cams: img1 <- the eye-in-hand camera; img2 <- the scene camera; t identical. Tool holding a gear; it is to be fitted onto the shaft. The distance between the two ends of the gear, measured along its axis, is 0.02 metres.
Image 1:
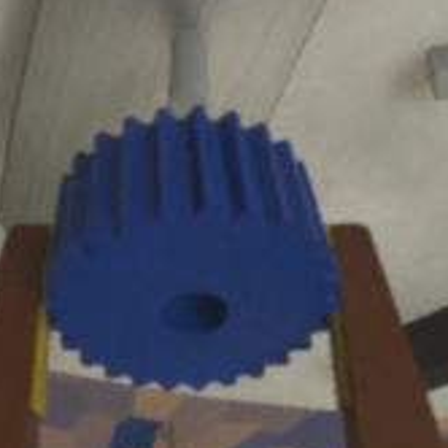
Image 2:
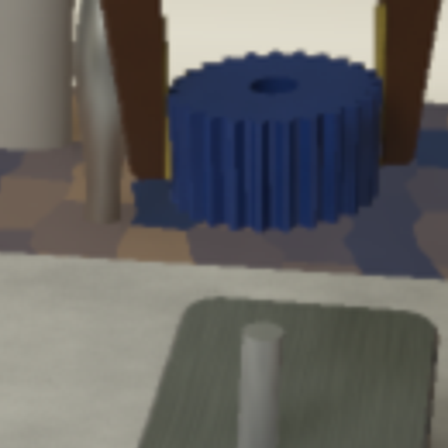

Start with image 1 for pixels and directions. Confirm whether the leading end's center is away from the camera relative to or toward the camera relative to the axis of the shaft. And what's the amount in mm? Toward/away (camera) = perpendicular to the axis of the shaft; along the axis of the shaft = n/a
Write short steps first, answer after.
Image 1: leading end at (185, 212), shaft at (188, 111)
Image 2: leading end at (274, 191), shaft at (263, 331)
Let g be the gap along the axis, d the offset away from image 1's camera, and s the offset to the right in image 1
s ≈ -0.5 mm
In image 1 it looks 15.4 mm out along the axis: 0.55 g + 0.83 d = 15.4
In image 2 it looks 25.8 mm out along the axis: 0.9 g + 0.42 d - 0.1 s = 25.8
Solving: g = 28.9 mm, d = -0.6 mm
So: toward, 0.6 mm
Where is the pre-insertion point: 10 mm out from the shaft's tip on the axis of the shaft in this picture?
(188, 143)
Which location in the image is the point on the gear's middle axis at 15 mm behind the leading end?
(191, 287)
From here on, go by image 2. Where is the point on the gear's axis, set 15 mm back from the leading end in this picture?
(274, 111)
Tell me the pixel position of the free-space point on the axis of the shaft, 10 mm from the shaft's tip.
(265, 284)
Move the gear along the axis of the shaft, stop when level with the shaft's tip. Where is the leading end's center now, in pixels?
(266, 332)
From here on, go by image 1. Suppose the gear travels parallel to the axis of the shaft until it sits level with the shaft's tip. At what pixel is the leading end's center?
(185, 109)
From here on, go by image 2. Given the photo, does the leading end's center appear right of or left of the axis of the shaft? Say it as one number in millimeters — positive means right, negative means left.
+0.6
